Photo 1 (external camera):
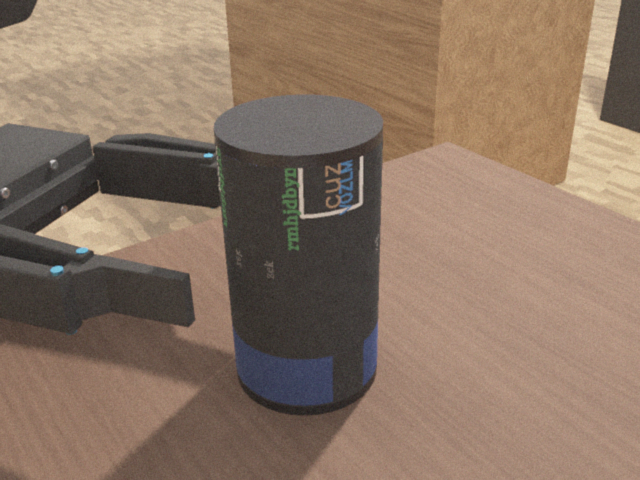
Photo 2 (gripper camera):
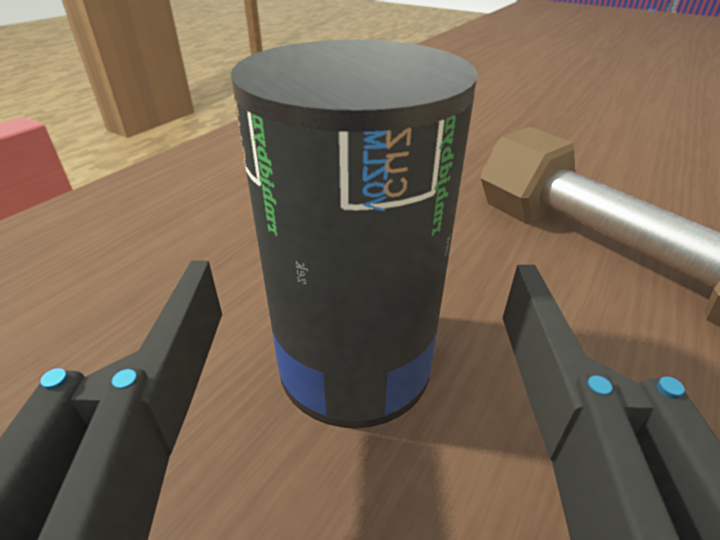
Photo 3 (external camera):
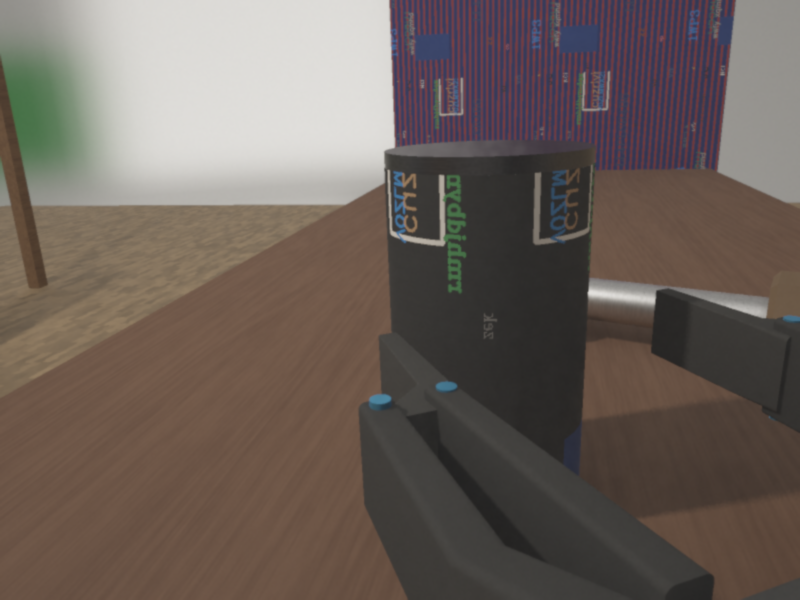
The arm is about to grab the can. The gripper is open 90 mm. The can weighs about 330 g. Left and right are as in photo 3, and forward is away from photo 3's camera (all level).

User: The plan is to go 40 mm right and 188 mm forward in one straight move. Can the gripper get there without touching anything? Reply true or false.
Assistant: false
